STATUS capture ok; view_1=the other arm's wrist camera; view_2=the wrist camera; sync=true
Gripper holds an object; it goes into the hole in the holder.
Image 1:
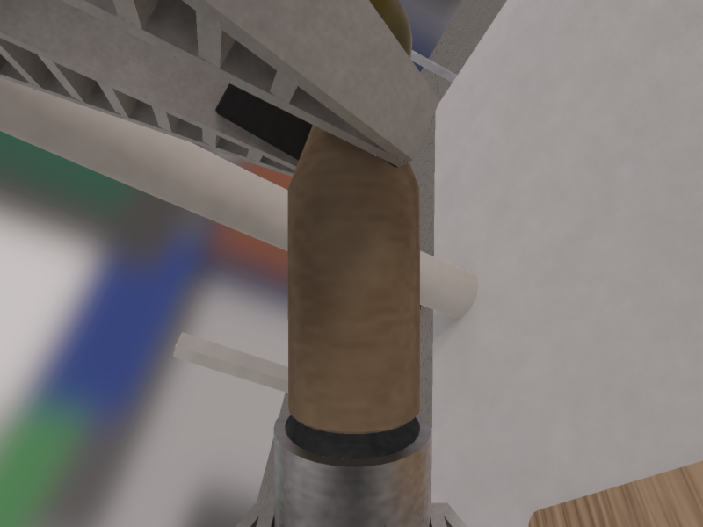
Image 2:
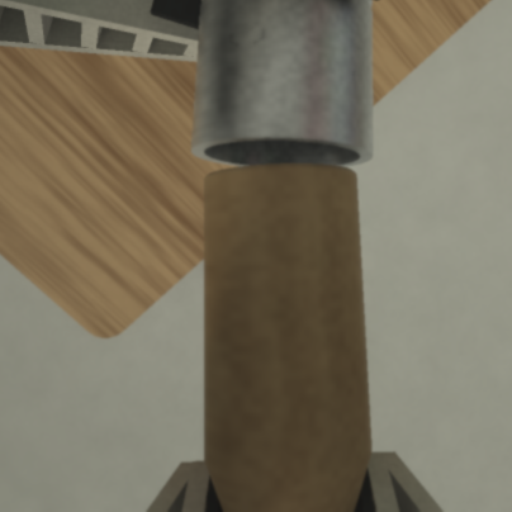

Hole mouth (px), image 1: (352, 422)
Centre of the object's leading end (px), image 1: (354, 407)
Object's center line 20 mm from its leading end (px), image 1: (353, 285)
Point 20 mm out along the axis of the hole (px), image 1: (353, 302)
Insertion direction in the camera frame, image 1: [-0.01, 1.00, 0.06]
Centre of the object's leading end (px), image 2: (280, 174)
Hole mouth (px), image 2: (282, 155)
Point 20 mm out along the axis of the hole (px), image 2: (277, 303)
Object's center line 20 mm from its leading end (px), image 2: (284, 323)
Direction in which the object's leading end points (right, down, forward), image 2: [-0.04, -0.98, 0.20]
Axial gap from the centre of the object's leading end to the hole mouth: 3 mm
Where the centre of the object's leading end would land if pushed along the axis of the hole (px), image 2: (281, 156)
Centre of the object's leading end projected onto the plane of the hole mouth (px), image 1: (354, 423)
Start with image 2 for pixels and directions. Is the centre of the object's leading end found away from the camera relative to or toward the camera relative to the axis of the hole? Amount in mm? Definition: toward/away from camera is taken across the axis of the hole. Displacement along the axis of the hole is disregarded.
0 mm
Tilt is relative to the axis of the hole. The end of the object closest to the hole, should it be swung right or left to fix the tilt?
It should be swung right.
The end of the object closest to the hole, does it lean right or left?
It leans left.
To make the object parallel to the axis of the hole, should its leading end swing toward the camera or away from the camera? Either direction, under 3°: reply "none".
none
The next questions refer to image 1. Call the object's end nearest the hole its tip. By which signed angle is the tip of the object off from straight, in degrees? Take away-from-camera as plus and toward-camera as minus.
-3°
